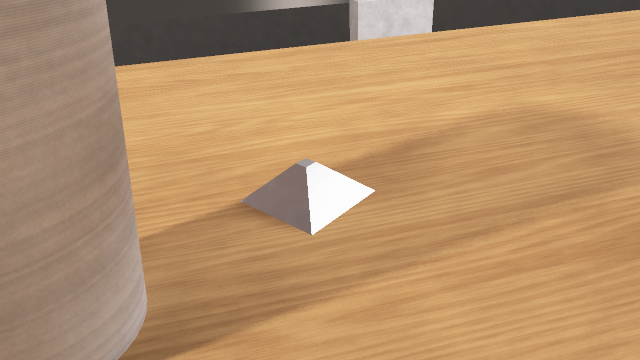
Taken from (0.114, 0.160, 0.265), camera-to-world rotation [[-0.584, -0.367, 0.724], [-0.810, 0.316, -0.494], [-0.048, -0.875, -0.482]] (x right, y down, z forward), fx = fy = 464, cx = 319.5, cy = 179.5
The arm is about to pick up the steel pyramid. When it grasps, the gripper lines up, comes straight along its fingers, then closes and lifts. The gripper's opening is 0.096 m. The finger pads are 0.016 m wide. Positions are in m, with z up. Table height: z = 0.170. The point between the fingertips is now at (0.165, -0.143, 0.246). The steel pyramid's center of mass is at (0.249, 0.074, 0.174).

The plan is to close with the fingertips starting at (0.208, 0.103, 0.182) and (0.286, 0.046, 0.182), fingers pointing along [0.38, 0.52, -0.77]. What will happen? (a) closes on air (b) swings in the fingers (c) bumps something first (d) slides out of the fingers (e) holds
d
